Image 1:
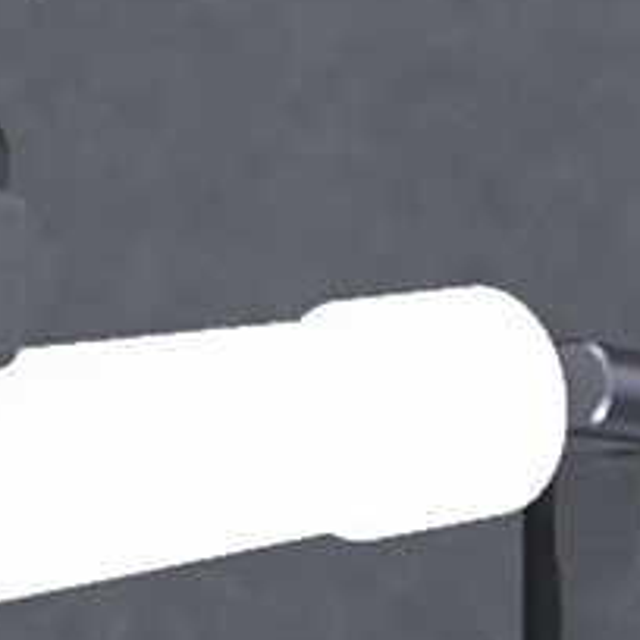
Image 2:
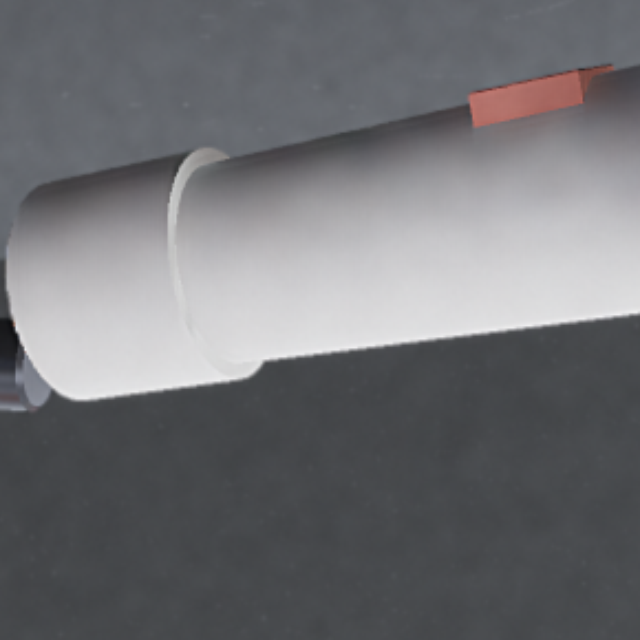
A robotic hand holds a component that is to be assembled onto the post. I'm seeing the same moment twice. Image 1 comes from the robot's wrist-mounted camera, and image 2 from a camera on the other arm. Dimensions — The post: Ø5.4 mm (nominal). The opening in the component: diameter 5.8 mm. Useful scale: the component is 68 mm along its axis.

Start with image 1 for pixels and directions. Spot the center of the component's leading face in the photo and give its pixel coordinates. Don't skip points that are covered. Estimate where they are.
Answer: (486, 401)
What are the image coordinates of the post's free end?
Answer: (569, 386)
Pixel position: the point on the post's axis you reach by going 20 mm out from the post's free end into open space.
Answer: (341, 349)
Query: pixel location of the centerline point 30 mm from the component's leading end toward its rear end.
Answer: (41, 469)
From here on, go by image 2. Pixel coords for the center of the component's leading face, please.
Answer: (66, 291)
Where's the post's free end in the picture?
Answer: (39, 366)
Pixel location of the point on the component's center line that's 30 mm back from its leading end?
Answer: (584, 199)
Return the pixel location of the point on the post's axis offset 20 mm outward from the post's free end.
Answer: (376, 389)
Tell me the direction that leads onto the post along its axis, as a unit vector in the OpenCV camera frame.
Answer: [-0.93, -0.08, 0.36]
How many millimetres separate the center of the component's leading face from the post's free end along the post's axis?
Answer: 2 mm
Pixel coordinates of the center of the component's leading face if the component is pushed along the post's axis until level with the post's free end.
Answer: (40, 290)
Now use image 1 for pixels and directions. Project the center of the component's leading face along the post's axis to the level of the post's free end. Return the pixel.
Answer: (503, 403)
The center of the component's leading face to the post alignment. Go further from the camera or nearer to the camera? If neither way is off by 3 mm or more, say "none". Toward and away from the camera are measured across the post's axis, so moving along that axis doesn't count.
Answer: Nearer
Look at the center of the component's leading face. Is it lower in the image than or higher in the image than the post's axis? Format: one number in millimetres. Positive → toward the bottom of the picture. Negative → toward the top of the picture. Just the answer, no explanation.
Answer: 1
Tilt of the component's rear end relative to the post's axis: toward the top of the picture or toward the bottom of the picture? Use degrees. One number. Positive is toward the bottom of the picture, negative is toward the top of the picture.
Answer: 12
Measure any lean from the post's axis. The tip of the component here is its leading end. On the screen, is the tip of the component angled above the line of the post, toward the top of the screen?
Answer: Yes
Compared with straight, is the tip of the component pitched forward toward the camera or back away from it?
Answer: The tip is pitched forward toward the camera.
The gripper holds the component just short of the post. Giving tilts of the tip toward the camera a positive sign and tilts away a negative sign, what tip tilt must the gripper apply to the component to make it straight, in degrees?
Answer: -8°
